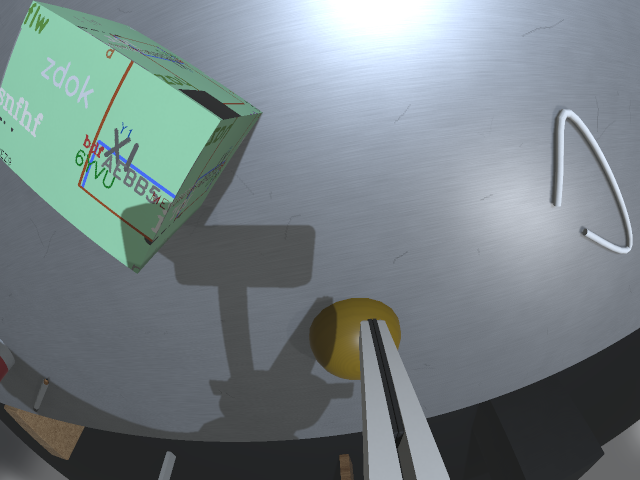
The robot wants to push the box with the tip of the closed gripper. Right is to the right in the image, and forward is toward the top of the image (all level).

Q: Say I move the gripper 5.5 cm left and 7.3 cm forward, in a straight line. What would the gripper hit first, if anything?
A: The box
